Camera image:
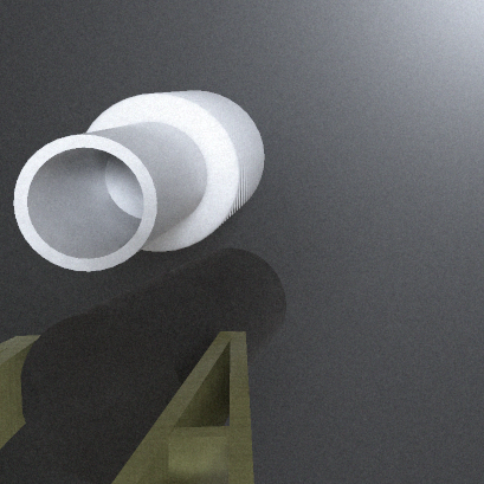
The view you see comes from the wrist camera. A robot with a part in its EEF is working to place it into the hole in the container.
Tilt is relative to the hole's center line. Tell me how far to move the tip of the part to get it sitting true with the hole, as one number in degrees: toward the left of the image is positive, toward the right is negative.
13°
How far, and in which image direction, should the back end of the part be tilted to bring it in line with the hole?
13° to the right
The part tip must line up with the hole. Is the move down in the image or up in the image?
Up
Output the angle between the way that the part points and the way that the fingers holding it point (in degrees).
13 degrees
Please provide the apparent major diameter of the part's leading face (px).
109 px
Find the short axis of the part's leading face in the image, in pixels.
100 px
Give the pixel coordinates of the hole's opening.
[85, 203]
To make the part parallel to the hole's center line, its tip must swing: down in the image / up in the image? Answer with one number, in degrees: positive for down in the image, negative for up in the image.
1
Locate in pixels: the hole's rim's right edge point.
[143, 202]
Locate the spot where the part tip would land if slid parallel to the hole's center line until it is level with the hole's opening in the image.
[250, 277]
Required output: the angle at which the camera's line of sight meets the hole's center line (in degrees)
24 degrees
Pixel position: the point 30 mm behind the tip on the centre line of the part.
[139, 371]
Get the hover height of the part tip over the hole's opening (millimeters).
15.6 mm
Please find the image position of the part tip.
[233, 301]
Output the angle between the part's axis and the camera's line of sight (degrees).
30 degrees
